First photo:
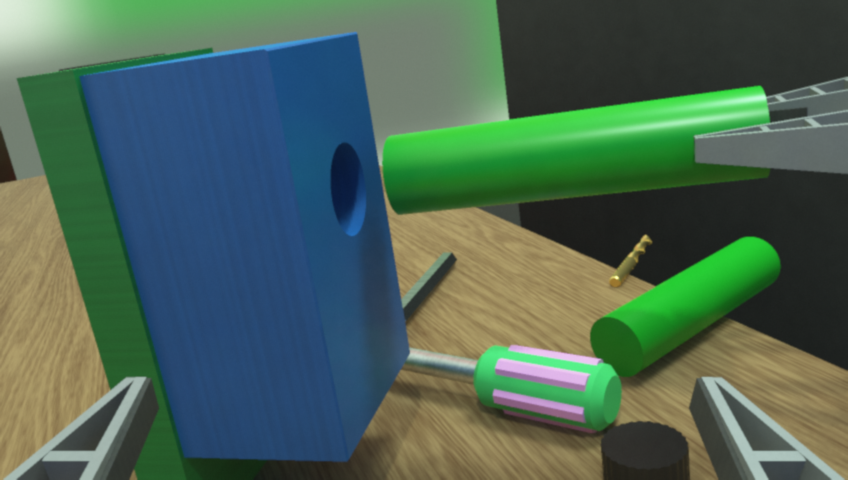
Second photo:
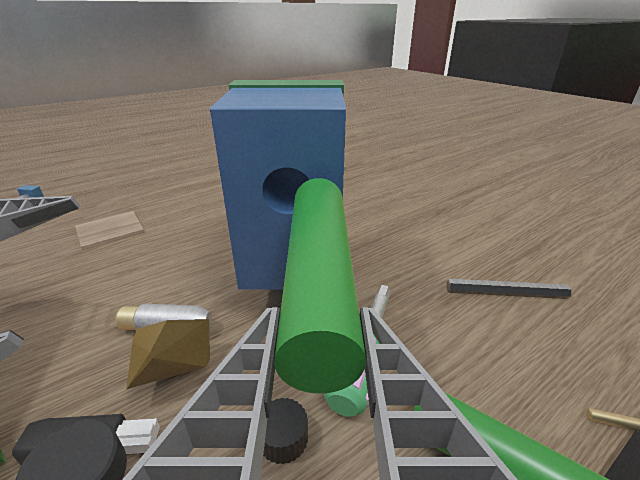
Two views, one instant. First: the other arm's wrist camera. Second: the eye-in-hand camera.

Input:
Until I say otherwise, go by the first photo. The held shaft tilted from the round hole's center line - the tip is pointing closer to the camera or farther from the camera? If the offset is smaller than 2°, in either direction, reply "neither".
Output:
neither
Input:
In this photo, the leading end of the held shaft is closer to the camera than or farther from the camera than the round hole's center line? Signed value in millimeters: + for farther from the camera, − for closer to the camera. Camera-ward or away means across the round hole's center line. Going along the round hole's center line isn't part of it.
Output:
15.2
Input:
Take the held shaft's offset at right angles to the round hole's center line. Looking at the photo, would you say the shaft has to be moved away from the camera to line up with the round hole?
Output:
No
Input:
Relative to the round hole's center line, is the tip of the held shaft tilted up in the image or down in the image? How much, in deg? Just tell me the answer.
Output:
2° down
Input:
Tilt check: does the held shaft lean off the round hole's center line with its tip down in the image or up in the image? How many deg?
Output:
2° down
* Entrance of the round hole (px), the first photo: (349, 189)
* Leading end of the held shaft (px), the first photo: (395, 175)
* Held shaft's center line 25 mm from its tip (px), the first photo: (480, 165)
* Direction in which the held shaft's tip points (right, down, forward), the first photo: [-0.96, 0.09, 0.28]
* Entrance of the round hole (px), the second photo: (287, 191)
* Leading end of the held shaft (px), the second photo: (318, 200)
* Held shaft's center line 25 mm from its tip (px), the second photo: (318, 225)
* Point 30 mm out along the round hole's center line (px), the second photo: (282, 221)
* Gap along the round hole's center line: 8.7 mm
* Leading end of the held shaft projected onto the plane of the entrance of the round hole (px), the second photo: (318, 193)
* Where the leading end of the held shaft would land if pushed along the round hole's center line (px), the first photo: (367, 178)
